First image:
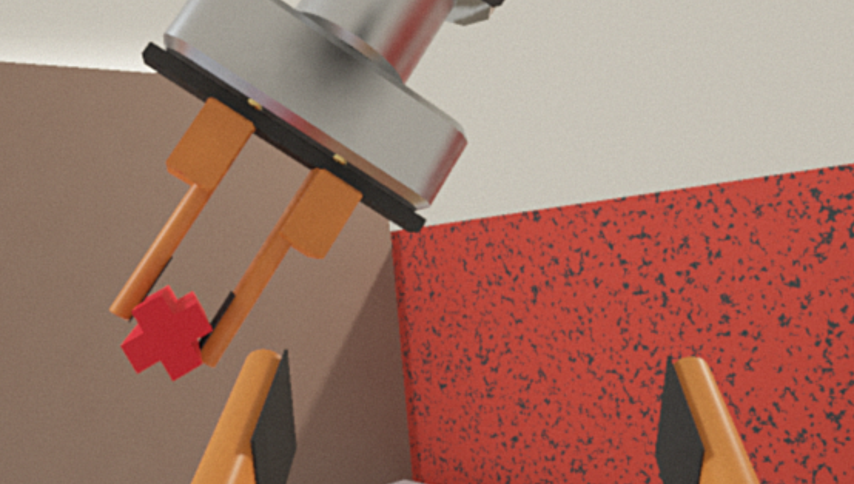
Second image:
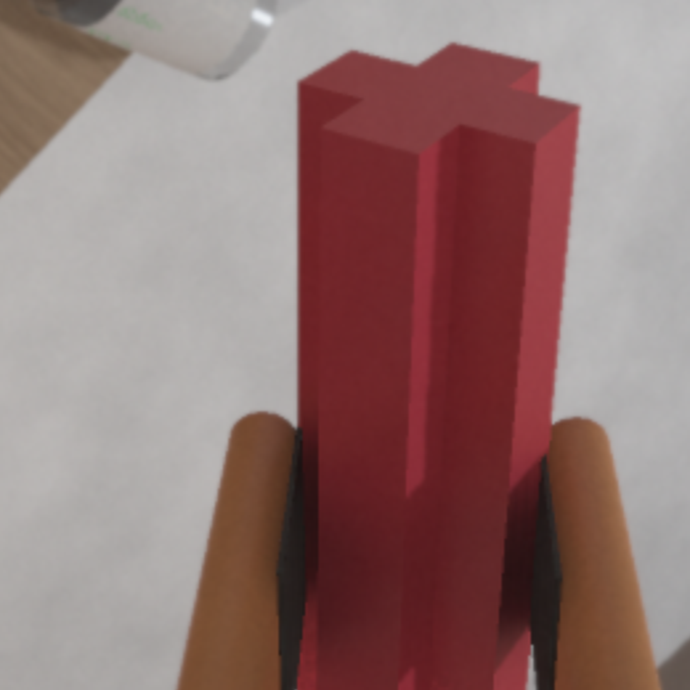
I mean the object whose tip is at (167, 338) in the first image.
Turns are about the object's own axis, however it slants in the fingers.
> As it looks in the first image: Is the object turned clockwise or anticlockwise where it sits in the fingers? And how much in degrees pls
29 degrees clockwise
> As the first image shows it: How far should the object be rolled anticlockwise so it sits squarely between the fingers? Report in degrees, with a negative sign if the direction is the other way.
29
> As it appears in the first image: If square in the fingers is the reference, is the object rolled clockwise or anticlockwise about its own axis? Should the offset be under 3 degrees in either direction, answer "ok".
Clockwise
